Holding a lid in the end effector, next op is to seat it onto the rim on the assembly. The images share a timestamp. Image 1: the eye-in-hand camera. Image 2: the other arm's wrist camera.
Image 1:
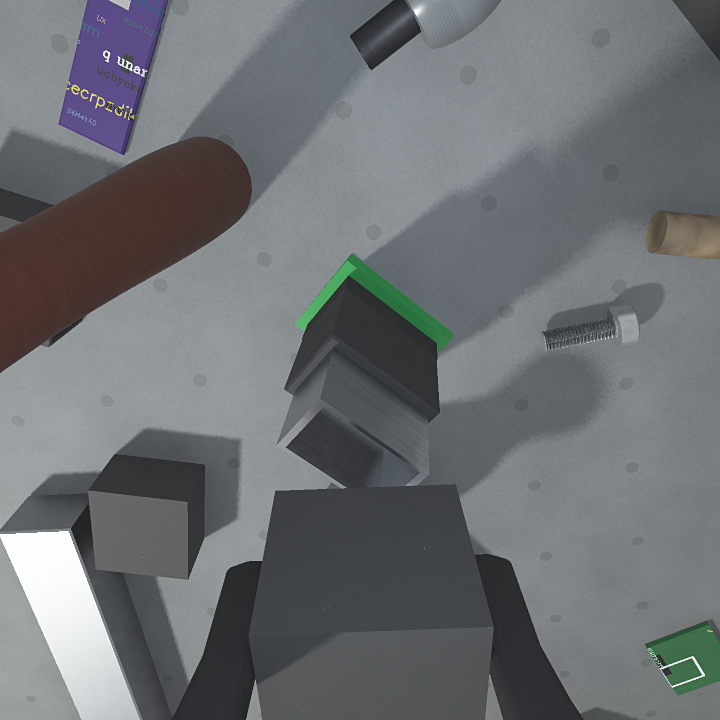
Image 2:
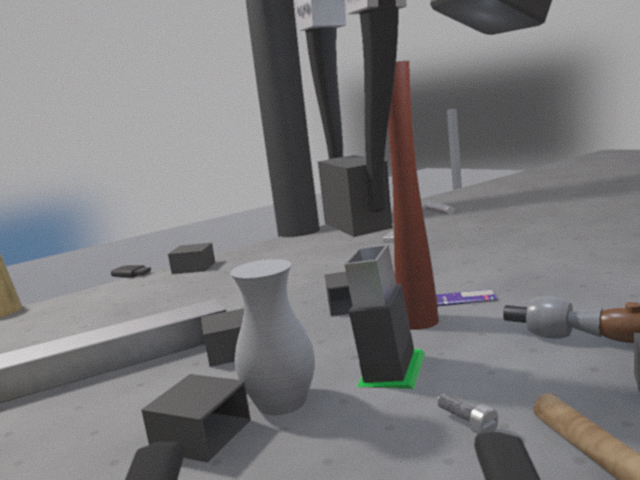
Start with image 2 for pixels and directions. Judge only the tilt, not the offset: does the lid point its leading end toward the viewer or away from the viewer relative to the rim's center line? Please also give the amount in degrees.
4 degrees away
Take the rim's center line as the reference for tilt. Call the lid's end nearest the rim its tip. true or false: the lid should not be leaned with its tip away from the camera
true
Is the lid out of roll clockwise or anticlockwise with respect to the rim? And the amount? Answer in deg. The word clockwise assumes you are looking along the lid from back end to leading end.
40 degrees anticlockwise
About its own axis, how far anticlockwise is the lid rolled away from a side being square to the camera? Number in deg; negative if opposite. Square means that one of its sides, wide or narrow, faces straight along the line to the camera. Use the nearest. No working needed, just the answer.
25
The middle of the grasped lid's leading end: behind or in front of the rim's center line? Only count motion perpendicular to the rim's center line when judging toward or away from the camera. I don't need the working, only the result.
In front
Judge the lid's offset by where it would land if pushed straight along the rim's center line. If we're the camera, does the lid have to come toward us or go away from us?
away from us
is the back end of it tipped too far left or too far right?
right
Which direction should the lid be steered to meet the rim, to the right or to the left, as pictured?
It should be steered to the right.
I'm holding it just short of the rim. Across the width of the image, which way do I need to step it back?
To the right.
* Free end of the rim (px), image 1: (352, 460)
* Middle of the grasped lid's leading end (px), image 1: (366, 528)
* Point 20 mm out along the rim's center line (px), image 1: (341, 532)
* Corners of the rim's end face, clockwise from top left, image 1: (320, 398), (429, 474), (382, 515), (276, 445)
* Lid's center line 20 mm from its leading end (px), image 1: (370, 618)
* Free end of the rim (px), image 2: (367, 253)
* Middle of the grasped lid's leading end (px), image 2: (357, 226)
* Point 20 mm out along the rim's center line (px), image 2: (358, 213)
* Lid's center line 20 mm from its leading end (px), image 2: (353, 183)
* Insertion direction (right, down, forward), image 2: [0.21, 0.96, 0.20]
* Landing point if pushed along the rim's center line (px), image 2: (363, 257)
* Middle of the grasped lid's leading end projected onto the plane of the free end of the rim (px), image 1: (372, 475)
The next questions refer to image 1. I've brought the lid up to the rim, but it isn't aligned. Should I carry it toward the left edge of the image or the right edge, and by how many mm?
The left edge, 4 mm
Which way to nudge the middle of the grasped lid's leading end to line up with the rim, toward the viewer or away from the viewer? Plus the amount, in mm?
3 mm toward
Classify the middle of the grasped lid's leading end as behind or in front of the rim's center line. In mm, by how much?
3 mm behind
